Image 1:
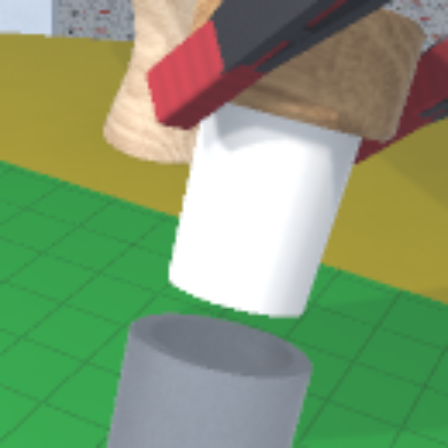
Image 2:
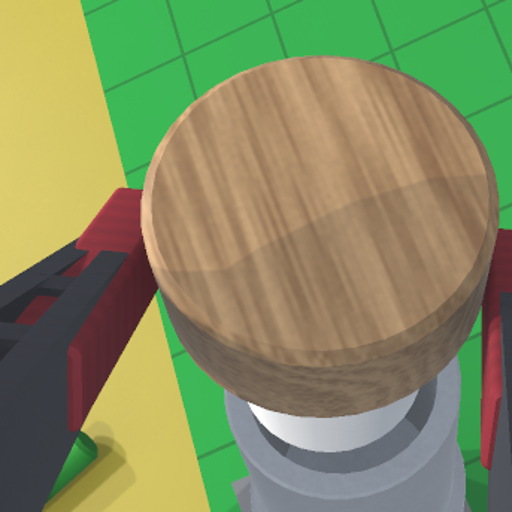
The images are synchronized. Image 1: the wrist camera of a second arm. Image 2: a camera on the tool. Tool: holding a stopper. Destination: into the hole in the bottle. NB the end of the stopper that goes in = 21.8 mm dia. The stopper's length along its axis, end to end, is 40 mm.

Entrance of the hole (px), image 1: (222, 343)
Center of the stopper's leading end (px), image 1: (235, 293)
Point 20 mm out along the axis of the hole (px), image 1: (252, 213)
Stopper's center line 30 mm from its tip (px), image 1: (293, 82)
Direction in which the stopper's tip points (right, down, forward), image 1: [-0.24, 0.90, 0.37]
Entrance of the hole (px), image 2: (343, 382)
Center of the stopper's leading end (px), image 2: (332, 364)
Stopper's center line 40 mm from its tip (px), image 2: (323, 197)
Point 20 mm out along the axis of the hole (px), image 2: (333, 315)
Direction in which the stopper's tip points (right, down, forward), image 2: [-0.12, 0.47, 0.87]
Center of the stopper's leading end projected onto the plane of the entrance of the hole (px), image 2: (336, 389)
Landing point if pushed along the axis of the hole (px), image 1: (223, 346)
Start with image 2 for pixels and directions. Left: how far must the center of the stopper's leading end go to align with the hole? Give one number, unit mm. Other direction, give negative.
-0.9
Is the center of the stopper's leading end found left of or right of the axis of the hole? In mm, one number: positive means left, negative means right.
0.9
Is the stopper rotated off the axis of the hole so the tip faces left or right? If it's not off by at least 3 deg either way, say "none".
none
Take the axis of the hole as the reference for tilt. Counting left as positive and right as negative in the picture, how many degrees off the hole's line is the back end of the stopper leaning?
-2°
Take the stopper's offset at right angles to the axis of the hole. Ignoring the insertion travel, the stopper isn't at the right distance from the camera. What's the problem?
It's too close to the camera.
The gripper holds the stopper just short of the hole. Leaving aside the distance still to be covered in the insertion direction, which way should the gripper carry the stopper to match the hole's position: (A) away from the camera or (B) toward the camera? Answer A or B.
A
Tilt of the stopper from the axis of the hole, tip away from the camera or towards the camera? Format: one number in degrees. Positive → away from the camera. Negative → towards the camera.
1
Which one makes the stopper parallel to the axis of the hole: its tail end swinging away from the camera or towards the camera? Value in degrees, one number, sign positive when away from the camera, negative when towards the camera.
1
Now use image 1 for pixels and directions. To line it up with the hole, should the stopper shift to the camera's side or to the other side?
the other side
